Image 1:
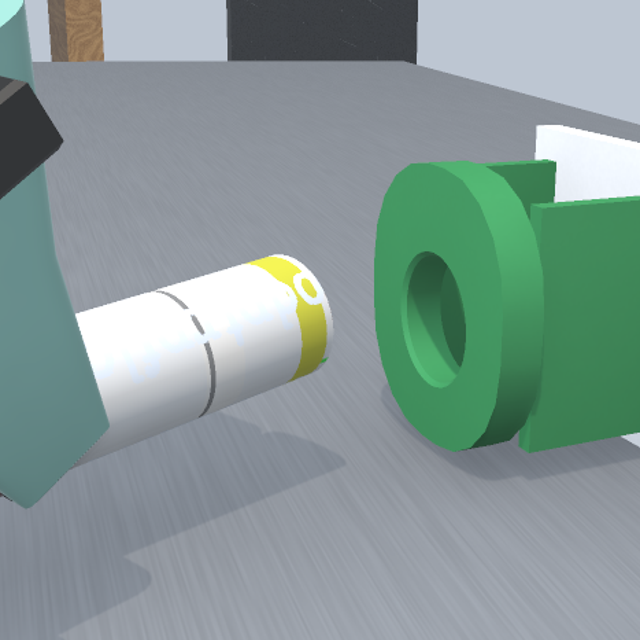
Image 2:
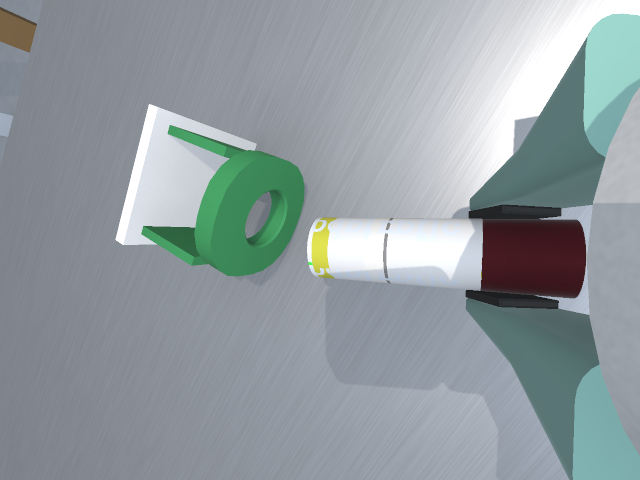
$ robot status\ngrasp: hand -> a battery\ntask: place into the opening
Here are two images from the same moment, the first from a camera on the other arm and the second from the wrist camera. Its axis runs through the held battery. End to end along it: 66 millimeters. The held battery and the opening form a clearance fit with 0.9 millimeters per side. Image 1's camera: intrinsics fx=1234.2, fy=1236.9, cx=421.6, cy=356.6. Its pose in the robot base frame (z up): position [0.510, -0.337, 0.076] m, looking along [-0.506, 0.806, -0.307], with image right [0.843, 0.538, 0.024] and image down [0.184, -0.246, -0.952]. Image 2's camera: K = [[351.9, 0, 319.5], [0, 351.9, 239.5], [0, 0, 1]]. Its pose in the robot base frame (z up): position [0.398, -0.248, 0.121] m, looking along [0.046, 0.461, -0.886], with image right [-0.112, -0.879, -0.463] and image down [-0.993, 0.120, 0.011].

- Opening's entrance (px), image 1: (431, 319)
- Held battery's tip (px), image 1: (291, 314)
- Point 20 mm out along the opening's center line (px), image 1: (314, 334)
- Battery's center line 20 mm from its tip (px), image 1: (184, 351)
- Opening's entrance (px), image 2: (267, 219)
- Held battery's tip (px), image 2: (319, 247)
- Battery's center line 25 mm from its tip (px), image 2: (401, 251)
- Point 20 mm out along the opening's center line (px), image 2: (315, 242)
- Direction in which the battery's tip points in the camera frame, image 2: [-0.92, -0.03, 0.40]
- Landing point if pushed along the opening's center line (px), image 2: (261, 219)
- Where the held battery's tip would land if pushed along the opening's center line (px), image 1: (432, 298)
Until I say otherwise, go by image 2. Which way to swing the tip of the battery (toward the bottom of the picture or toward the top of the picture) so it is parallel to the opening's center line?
Up
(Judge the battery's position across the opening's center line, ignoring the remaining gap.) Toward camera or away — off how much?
3.4 mm toward the camera.
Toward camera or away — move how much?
3.4 mm away from the camera.
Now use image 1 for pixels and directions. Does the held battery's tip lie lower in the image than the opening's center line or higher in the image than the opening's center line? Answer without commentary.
Higher
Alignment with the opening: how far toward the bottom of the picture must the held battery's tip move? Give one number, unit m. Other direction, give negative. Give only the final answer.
0.0033
